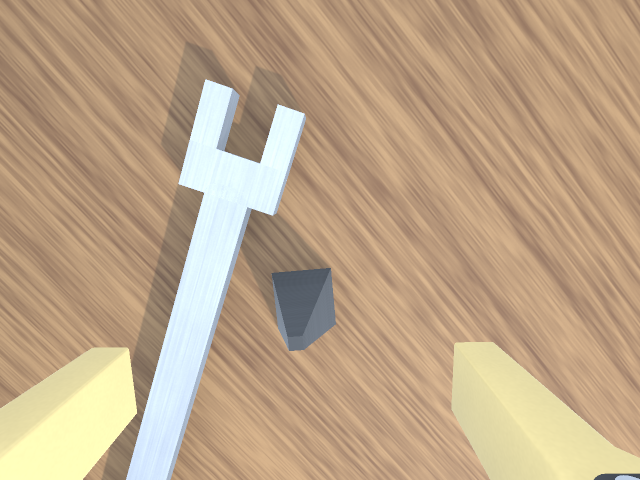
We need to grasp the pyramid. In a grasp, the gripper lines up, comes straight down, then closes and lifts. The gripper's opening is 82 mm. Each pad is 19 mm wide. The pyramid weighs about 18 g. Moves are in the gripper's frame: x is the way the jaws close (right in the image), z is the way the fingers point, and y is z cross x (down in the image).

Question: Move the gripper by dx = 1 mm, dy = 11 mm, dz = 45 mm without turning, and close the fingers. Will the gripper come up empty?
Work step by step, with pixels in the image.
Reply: Open fingertips: [202, 340] and [410, 337]
Their height above the table: 48 mm
Way in: clear.
The fingers overlap it by 2 mm from their tips.
Width at the pads: 7 mm
Once gripped, the pads press on it about 15° from head-on.
Weight: about 18 g
Center of mass: [302, 309], 0 mm horizontally from the middle of where it's gripped
The pads can hold that.
Answer: No.
